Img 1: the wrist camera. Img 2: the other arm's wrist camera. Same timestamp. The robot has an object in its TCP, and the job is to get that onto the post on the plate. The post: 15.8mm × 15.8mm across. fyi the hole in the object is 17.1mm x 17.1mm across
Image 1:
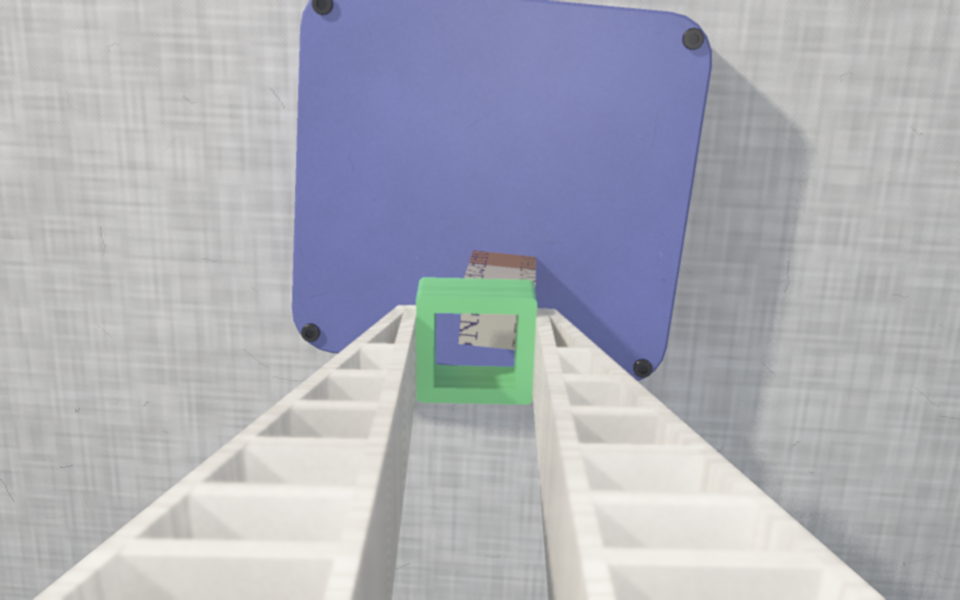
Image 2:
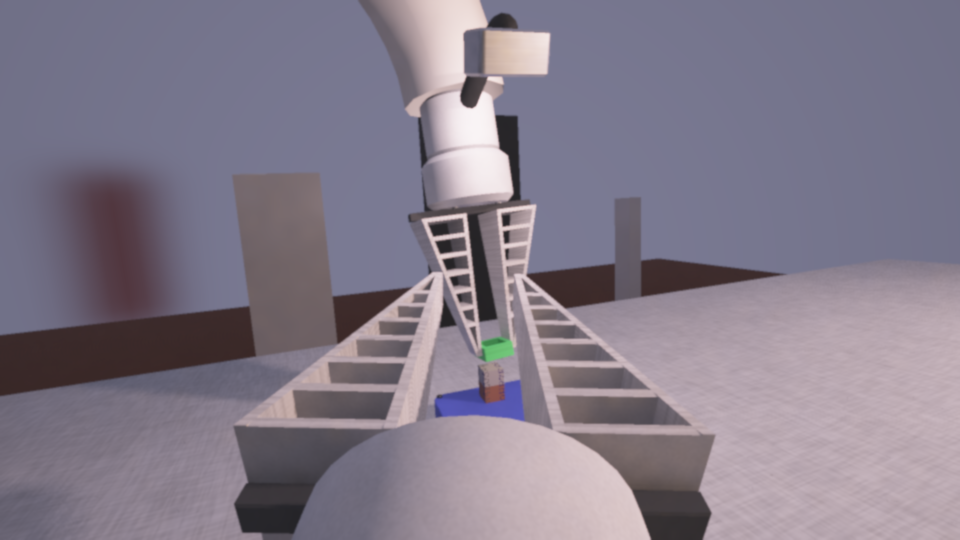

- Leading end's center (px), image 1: [475, 330]
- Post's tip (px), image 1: [496, 314]
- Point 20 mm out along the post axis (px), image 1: [491, 344]
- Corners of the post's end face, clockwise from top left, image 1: [464, 277], [535, 284], [527, 351], [458, 343]
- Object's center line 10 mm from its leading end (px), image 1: [475, 350]
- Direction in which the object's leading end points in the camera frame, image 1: [0.00, -0.39, 0.92]
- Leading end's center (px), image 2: [494, 355]
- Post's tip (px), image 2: [490, 366]
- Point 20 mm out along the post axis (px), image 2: [489, 342]
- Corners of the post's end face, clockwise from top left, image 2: [477, 365], [496, 361], [503, 368], [484, 371]
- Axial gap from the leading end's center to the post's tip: 8 mm
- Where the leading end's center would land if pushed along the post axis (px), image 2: [494, 365]
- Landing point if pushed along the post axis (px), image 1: [478, 318]
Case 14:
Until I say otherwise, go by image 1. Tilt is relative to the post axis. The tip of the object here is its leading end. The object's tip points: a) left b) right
a
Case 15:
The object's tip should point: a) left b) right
b
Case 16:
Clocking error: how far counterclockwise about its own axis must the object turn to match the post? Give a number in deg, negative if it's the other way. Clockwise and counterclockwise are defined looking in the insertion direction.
-4
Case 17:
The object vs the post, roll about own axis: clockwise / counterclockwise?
Counterclockwise
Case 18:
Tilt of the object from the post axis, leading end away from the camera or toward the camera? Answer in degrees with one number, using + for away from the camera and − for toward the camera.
-5
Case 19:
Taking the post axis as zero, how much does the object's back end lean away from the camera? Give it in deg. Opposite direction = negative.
+5
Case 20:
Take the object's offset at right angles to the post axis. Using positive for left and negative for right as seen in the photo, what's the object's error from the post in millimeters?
+4 mm
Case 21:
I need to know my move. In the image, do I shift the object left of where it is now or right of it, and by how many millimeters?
Right of it, 4 mm
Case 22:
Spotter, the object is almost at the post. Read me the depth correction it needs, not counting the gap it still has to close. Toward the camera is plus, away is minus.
+2 mm
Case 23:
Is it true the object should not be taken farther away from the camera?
Yes
